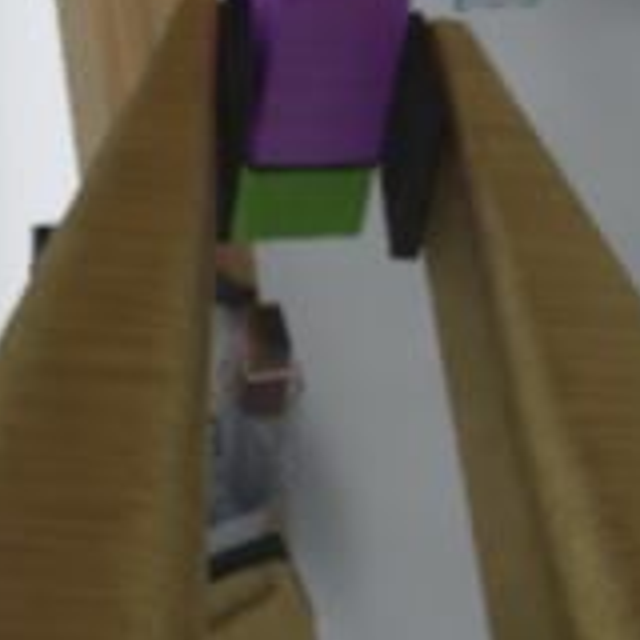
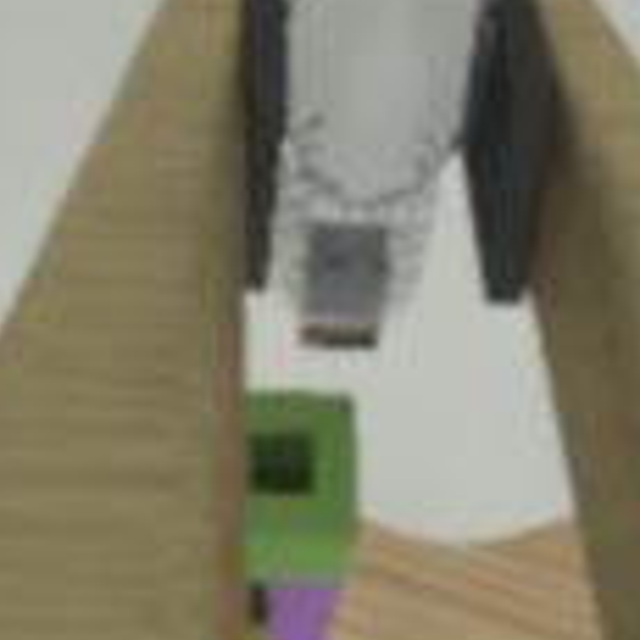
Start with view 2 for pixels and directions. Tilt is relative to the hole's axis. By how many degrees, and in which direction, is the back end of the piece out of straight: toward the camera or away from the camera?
3°, away from the camera
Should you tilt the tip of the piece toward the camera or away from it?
away
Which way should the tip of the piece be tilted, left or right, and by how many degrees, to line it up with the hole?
Left, 2 degrees
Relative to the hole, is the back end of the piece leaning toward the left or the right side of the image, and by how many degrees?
Toward the left side, 2 degrees
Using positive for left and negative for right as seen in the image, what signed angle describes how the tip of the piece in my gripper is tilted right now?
-2°
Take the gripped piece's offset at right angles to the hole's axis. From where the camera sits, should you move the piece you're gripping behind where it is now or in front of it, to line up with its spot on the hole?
In front
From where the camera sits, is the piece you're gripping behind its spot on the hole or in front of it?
Behind
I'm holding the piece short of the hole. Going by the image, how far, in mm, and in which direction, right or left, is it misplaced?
3 mm, right
